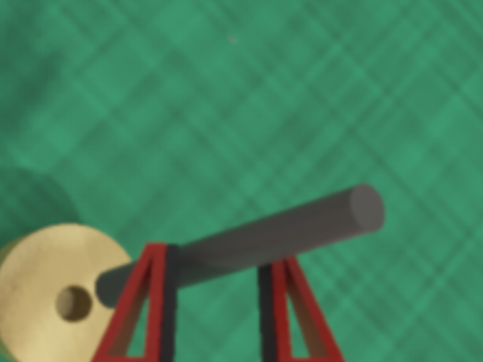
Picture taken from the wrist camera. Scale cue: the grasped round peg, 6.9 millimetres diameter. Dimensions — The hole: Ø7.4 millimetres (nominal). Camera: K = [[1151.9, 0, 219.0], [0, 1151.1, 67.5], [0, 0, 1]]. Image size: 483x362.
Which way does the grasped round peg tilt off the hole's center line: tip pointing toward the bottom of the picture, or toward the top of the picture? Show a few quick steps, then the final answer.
Tip at (110, 289)
50 mm back along its center line: (309, 226)
If it were straight, that would be at (188, 287)
The difference has a component of 63.7 px toward the top of the picture
At about 7.28 px/mm, that's 63.7 / 7.28 = 8.8 mm
Its tail end leans asin(8.8 / 50) = 10° that way, so its tip points toward the bottom of the picture
=> down
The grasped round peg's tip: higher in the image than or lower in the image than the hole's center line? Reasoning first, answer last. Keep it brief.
Tip at (110, 289), hole at (74, 303)
Gap along the axis ≈ 33.7 mm
Pushed straight in, it lands at (75, 290)
Its miss has a component of 13.3 px toward the top of the picture
Scale that way ≈ 5.05 px/mm
Offset = 13.3 / 5.05 = 2.6 mm
=> higher
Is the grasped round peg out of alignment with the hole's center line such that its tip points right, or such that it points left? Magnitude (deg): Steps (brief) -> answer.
Tip at (110, 289)
50 mm back along its center line: (309, 226)
If it were straight, that would be at (188, 287)
The difference has a component of 131.4 px right
At about 6.81 px/mm, that's 131.4 / 6.81 = 19.3 mm
Its tail end leans asin(19.3 / 50) = 23° that way, so its tip points left
=> left, 23 deg
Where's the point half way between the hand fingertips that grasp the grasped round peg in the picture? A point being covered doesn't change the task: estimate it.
(218, 253)
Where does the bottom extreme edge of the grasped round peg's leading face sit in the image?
(112, 309)
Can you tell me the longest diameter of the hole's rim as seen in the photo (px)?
37 px
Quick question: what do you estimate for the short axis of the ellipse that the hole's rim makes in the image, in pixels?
36 px
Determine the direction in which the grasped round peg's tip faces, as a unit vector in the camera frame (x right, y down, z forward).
[-0.64, 0.32, 0.70]
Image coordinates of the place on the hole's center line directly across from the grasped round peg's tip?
(109, 305)
